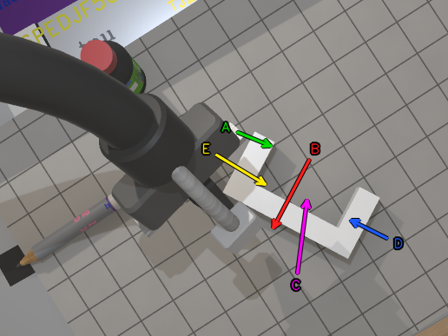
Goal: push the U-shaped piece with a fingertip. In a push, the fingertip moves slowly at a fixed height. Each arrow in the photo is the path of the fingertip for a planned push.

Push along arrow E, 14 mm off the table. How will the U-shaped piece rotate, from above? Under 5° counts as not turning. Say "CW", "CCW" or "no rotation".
no rotation
